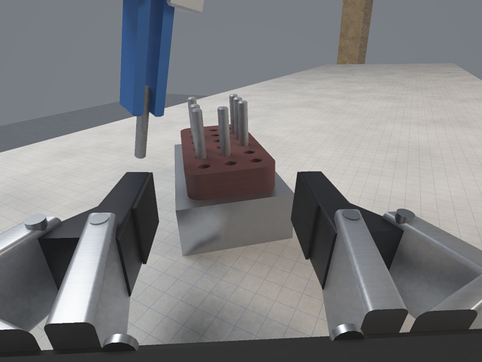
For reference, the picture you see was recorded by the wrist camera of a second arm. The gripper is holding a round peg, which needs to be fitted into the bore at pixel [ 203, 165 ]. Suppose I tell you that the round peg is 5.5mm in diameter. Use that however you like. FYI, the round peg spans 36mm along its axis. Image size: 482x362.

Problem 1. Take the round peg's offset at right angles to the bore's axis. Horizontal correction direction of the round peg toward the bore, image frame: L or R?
R
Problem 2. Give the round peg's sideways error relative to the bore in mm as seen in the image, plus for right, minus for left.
-30.2 mm
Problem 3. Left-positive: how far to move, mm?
-30.2 mm
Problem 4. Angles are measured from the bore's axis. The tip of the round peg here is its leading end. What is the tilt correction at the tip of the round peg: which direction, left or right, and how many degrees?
Right, 14°
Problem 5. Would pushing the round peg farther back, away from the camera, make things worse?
Yes
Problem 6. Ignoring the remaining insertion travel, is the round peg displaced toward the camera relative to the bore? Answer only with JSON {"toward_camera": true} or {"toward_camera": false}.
{"toward_camera": false}
